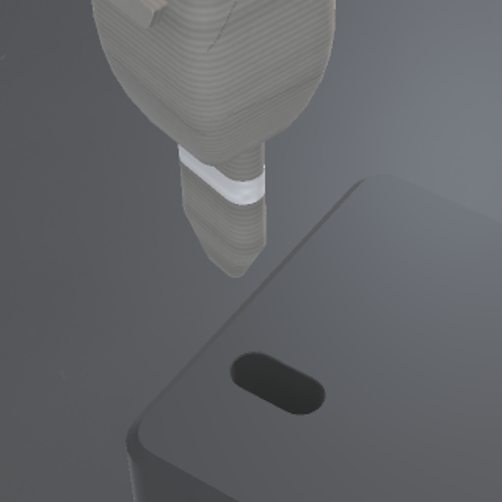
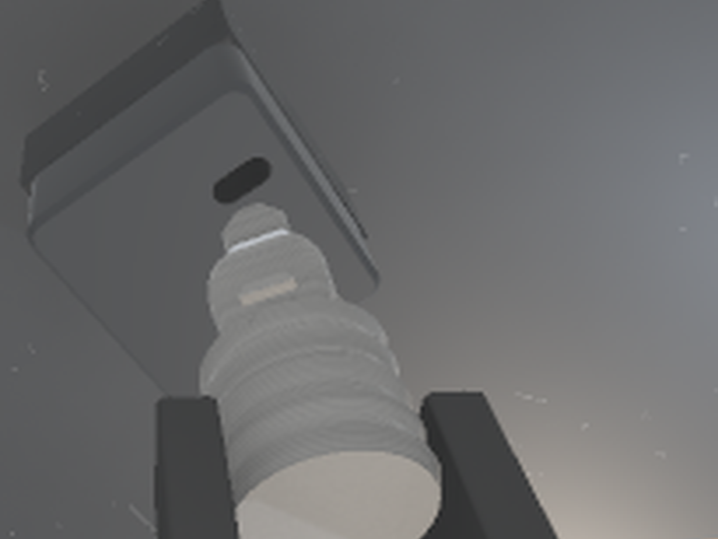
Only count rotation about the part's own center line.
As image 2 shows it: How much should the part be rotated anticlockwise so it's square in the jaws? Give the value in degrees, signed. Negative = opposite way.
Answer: -21.3
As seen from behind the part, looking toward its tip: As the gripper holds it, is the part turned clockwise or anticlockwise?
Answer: anticlockwise
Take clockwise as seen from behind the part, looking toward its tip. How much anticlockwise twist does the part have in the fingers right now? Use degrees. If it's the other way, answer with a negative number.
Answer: 21.3
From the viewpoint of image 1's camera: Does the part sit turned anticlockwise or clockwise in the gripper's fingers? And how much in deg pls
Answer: anticlockwise, 21.3 degrees
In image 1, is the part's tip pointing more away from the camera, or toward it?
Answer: away
